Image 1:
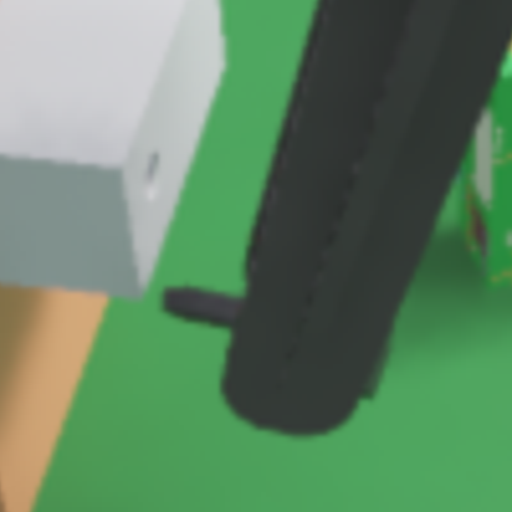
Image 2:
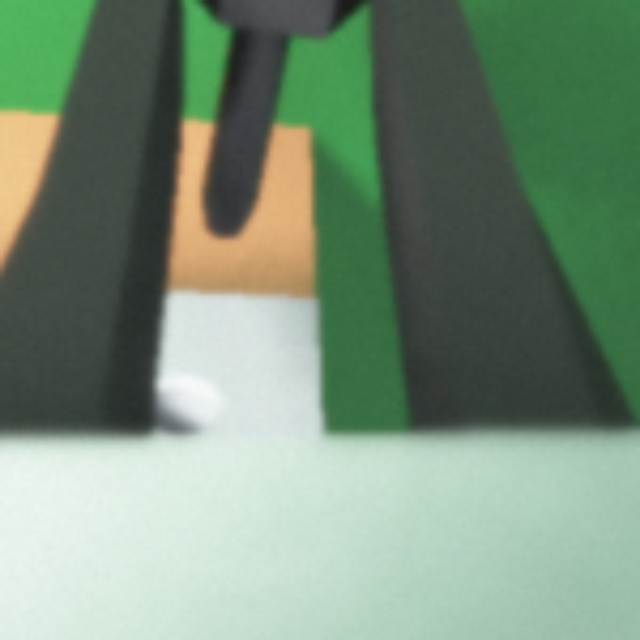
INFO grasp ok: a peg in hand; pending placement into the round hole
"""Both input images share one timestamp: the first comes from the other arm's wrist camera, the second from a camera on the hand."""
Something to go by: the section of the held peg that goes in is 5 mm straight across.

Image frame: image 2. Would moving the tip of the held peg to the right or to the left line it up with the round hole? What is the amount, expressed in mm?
left, 2.5 mm

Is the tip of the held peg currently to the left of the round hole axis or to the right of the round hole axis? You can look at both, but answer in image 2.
right

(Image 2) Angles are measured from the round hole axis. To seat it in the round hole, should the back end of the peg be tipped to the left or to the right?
left

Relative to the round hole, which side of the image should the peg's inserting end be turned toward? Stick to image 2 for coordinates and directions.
Right

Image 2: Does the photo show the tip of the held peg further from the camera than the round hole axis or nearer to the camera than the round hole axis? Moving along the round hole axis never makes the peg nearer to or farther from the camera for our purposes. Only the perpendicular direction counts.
further
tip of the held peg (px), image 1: (164, 298)
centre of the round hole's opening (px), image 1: (152, 175)
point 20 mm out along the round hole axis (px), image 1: (301, 191)
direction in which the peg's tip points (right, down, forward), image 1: [-0.96, -0.17, 0.24]
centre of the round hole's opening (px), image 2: (179, 405)
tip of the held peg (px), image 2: (223, 226)
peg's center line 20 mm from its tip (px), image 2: (262, 27)
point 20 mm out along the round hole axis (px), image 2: (193, 188)
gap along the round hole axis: 0.3 mm
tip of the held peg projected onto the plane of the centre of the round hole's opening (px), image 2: (223, 229)
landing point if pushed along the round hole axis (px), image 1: (162, 298)

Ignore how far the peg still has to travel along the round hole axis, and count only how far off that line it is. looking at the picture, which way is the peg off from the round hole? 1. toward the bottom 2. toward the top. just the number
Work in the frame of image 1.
1

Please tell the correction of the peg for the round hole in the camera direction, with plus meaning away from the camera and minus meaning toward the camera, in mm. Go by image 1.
-13.6 mm
